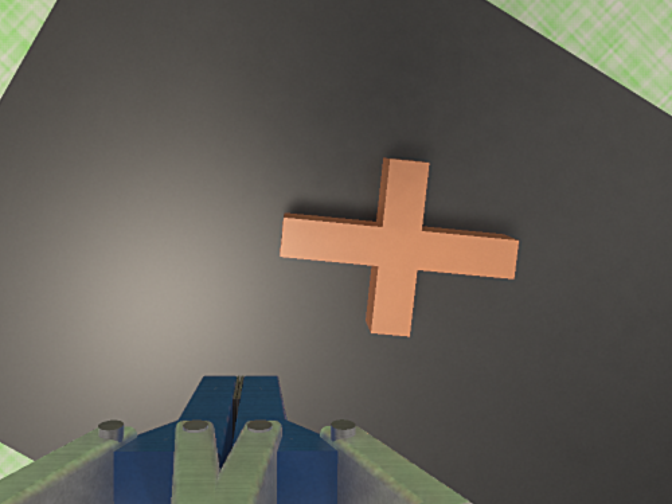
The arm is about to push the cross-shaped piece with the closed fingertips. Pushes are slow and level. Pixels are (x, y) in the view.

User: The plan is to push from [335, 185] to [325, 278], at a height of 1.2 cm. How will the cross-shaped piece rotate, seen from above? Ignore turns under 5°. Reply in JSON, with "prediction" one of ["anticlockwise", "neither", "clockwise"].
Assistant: {"prediction": "anticlockwise"}
